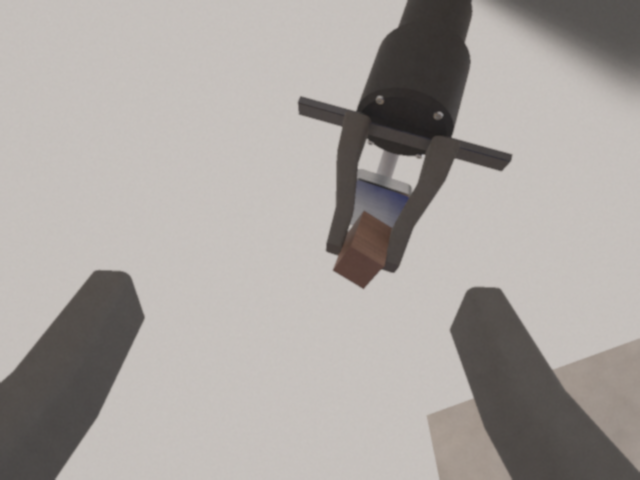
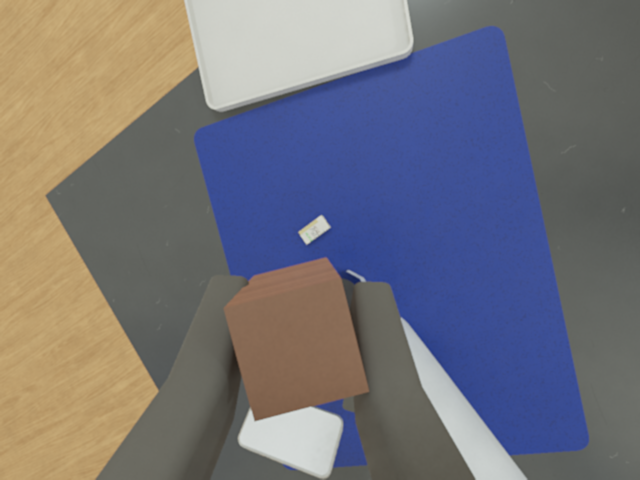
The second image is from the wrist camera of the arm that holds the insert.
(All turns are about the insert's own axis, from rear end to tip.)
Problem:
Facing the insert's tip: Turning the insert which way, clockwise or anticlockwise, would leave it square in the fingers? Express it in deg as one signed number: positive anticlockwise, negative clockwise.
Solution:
17
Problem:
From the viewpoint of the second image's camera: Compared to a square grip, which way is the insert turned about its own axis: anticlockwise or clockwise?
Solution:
Anticlockwise
